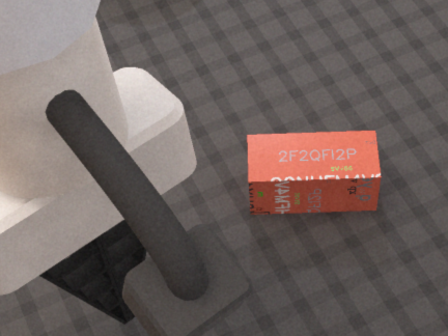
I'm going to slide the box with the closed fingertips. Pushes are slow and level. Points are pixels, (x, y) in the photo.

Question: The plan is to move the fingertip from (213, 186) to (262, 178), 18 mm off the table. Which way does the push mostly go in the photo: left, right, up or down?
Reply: right

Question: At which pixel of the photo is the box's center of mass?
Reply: (312, 172)

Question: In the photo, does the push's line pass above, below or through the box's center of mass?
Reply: Through it

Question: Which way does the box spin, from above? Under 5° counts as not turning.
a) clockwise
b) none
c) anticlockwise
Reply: b
